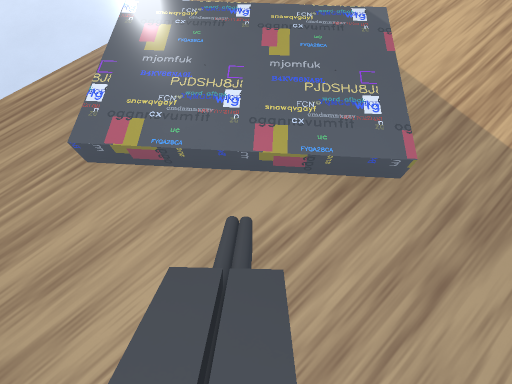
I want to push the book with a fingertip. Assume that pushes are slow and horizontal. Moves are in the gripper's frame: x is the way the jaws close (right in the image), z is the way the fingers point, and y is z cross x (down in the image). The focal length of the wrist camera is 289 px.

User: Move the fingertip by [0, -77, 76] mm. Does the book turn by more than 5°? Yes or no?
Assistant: No

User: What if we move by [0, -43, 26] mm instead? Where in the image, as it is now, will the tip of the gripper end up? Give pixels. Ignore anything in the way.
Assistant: [242, 141]

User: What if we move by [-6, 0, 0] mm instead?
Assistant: [228, 235]
